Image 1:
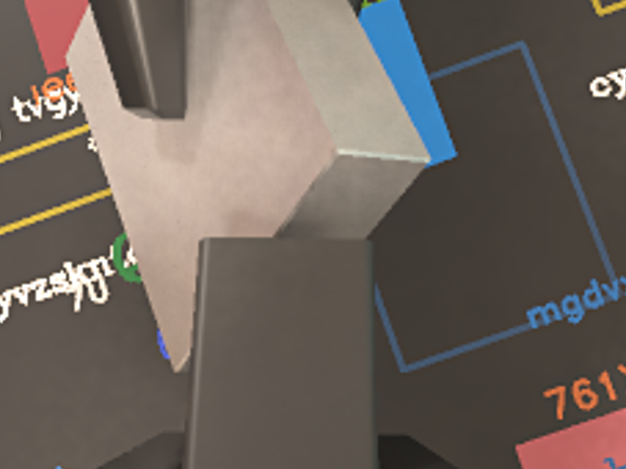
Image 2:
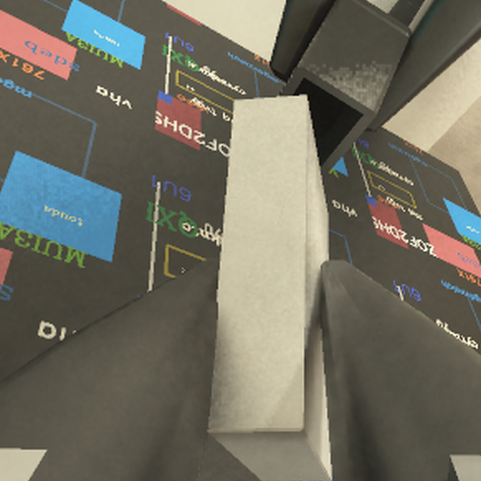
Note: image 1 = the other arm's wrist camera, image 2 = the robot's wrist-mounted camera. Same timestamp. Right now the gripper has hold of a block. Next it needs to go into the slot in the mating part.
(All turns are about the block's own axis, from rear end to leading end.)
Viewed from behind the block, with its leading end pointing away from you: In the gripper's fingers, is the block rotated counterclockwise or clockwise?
Counterclockwise
